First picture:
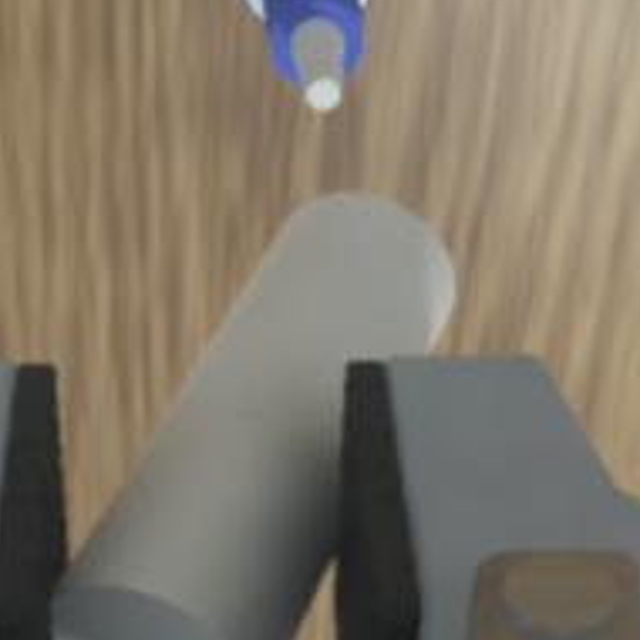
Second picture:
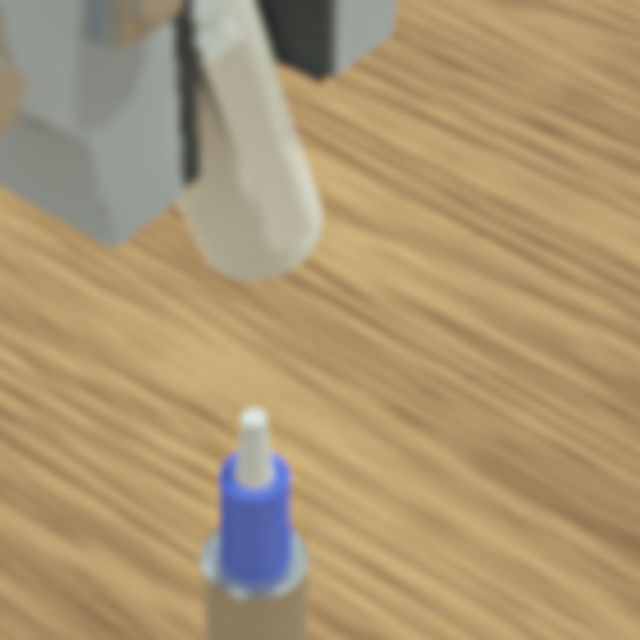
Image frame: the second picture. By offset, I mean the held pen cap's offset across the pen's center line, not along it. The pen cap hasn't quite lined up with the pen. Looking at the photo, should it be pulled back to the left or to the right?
It should be pulled back to the left.
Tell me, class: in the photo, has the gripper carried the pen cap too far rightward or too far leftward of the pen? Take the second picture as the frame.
It has carried it too far rightward.
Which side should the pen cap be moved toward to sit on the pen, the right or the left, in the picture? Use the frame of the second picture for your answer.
left
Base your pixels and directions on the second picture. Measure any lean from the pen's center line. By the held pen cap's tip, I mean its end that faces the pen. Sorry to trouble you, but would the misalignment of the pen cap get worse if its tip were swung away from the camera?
Yes
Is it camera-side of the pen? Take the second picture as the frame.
No.
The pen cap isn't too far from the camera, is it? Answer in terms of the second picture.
Yes, it is.
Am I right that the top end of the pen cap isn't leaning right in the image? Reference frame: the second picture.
Yes
